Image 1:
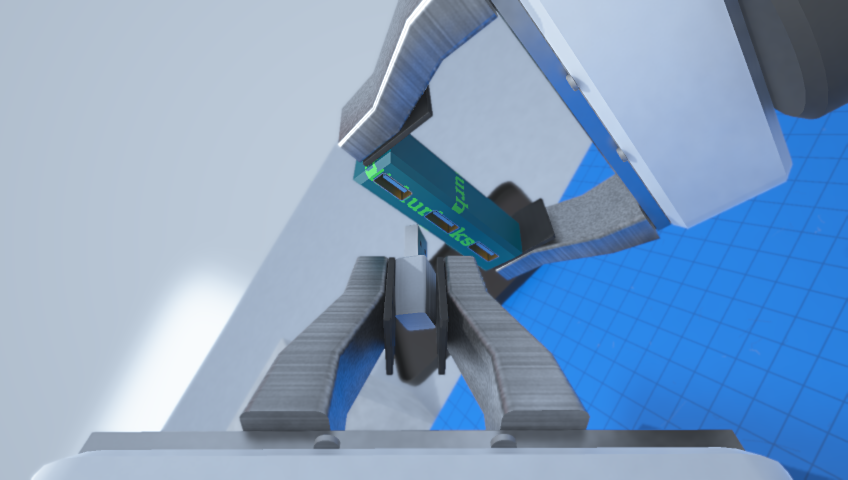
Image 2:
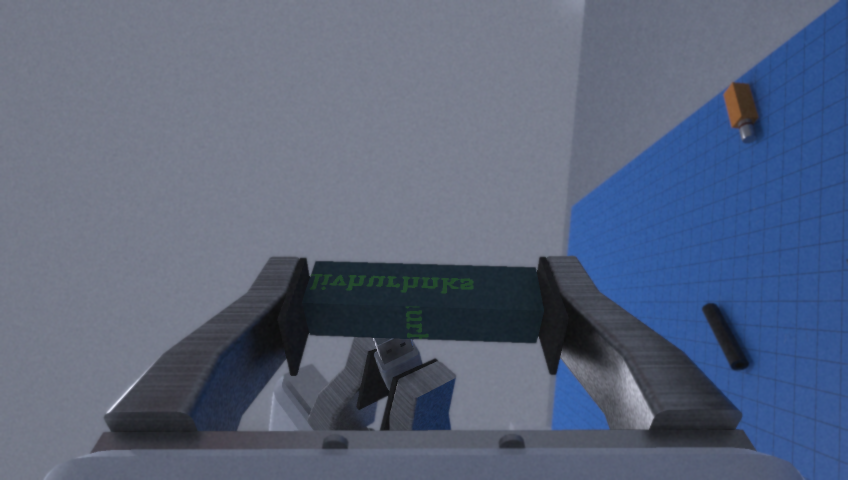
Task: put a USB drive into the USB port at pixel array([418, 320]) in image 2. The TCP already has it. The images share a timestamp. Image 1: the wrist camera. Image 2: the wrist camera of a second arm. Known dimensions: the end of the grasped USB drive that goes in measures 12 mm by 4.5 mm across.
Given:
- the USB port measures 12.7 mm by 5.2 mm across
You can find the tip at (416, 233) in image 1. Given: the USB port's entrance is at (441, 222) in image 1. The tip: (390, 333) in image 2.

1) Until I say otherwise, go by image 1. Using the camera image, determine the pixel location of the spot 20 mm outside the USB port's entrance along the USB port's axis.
(441, 269)
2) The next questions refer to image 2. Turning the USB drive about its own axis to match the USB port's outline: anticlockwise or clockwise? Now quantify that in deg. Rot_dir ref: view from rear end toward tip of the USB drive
Anticlockwise, 29 deg
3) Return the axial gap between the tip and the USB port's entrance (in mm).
10 mm
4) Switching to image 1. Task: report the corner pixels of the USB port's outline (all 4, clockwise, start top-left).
(424, 216), (435, 209), (459, 227), (448, 233)
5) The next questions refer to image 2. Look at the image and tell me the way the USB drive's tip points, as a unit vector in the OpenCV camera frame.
[-0.13, -0.72, -0.68]
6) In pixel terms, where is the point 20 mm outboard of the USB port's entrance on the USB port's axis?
(419, 358)
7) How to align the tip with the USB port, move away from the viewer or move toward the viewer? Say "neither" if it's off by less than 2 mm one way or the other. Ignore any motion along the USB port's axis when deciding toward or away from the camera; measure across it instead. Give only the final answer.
Toward
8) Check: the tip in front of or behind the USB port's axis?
Behind
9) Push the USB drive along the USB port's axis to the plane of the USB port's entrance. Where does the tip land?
(389, 314)
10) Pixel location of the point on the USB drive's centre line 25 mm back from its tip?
(402, 372)
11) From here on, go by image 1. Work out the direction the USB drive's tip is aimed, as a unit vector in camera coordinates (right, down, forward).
[-0.01, -0.86, 0.50]
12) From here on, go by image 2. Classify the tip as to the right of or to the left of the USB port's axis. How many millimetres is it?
Left, 10 mm
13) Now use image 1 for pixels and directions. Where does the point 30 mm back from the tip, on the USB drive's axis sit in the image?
(416, 320)
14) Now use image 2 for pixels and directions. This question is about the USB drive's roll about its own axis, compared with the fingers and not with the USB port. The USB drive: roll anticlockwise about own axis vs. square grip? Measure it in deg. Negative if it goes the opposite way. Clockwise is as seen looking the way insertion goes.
16
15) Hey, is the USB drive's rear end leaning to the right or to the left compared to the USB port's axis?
Right
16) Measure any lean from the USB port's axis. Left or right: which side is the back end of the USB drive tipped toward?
Right
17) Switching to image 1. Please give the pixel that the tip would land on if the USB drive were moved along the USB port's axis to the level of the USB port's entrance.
(417, 210)
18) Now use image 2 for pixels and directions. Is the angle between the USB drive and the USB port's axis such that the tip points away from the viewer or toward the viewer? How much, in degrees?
Toward, 3 deg
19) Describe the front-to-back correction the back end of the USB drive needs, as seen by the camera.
Leaning toward the camera
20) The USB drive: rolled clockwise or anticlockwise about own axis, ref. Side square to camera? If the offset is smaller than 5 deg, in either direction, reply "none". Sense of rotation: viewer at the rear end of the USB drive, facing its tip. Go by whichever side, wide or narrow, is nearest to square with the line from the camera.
Clockwise
